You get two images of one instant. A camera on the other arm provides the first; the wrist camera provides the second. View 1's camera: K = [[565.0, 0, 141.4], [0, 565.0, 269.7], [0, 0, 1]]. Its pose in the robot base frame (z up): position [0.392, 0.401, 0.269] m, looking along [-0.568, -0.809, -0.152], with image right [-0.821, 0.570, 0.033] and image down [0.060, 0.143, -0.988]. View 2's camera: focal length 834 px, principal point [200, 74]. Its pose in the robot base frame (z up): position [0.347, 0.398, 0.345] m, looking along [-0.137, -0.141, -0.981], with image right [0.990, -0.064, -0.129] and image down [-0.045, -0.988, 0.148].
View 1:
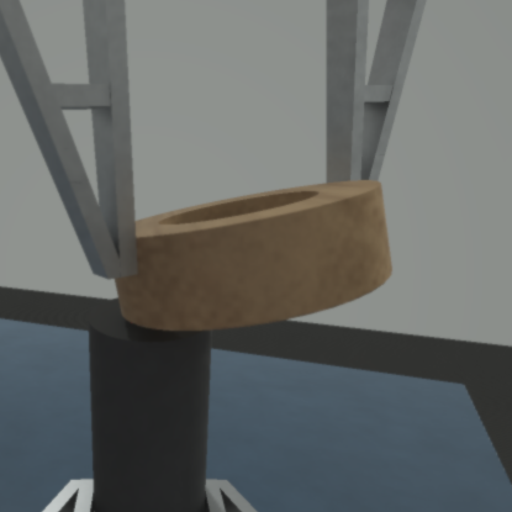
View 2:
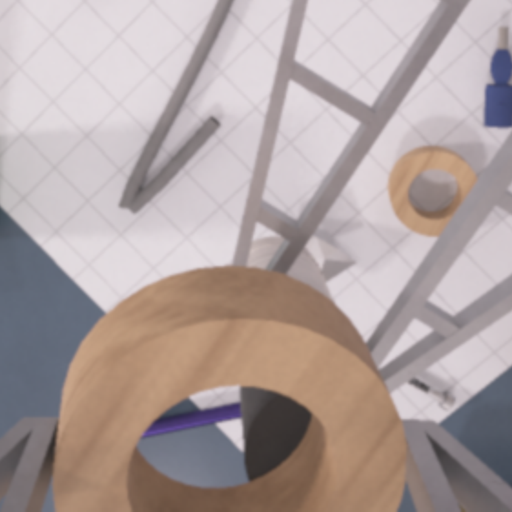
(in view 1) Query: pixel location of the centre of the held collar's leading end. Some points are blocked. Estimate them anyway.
[250, 287]

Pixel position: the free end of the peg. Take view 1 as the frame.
[150, 315]

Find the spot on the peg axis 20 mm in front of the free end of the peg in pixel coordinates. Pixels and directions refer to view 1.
[150, 175]

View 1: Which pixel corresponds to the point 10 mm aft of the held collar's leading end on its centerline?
[238, 217]

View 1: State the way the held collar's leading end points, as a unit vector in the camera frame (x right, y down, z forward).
[0.20, 0.97, 0.17]

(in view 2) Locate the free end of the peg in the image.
[316, 455]

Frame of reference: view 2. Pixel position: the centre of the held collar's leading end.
[221, 408]

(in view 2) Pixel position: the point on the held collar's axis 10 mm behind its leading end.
[231, 469]

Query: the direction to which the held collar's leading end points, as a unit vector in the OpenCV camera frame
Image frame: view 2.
[-0.08, -0.25, 0.96]

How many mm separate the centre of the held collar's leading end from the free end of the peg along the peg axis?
4.5 mm

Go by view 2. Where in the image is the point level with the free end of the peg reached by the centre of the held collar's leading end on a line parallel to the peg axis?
[221, 392]

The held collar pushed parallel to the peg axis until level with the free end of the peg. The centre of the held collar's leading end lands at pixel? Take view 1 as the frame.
[248, 317]

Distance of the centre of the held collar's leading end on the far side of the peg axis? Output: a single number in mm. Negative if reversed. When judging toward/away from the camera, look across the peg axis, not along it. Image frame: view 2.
-9.3

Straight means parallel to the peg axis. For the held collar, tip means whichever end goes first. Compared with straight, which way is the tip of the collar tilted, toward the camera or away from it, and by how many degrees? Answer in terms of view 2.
Toward the camera, 13°

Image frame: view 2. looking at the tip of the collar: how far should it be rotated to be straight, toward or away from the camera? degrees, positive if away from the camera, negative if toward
+13°

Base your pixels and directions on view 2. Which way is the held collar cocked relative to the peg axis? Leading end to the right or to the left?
Left
